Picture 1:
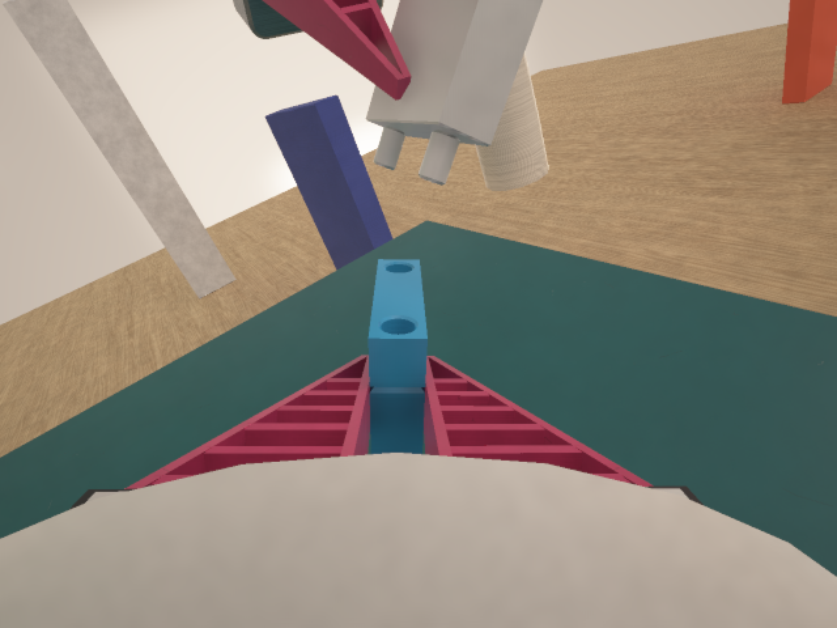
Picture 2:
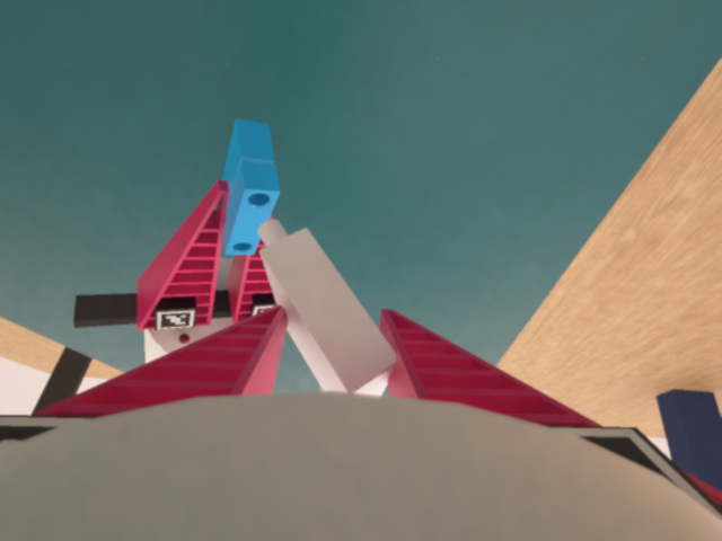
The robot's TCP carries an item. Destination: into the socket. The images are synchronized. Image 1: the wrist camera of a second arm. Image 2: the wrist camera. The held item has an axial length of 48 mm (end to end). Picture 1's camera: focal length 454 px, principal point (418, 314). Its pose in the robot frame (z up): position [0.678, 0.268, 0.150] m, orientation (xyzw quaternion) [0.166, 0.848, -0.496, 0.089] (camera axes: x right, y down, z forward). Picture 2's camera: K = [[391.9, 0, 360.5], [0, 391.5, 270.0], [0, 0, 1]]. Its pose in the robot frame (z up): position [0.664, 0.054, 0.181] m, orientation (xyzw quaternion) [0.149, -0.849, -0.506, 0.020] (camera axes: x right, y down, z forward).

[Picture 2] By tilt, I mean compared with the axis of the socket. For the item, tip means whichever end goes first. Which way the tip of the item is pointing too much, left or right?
It points too much to the left.
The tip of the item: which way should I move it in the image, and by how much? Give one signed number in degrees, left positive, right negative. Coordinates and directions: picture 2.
-19.9°
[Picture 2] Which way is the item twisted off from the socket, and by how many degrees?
Counterclockwise, 20.4°
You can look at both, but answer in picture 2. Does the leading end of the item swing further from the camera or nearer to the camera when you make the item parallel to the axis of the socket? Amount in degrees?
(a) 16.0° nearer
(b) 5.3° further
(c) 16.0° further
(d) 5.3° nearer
d
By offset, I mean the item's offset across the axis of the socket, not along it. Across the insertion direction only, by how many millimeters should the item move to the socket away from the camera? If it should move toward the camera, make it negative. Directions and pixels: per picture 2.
+18.1 mm
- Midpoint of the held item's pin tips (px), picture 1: (404, 173)
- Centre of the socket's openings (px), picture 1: (398, 292)
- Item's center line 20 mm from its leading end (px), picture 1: (432, 86)
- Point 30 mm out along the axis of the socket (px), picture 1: (400, 151)
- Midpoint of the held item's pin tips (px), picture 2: (275, 256)
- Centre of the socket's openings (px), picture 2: (250, 226)
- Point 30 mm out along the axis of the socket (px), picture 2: (260, 305)
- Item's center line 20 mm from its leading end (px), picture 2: (309, 309)
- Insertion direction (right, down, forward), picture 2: [-0.23, -0.89, 0.39]
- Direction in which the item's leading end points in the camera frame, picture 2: [-0.55, -0.75, 0.37]
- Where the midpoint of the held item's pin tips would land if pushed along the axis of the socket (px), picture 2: (265, 193)
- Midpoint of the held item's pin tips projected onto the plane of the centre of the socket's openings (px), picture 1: (403, 261)
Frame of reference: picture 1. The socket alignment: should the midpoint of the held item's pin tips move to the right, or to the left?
Left
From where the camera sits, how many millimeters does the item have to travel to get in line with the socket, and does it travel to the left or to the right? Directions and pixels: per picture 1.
1.0 mm, to the left
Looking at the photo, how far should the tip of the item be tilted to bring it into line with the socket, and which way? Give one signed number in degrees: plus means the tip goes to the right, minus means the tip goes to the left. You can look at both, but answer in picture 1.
17.5°
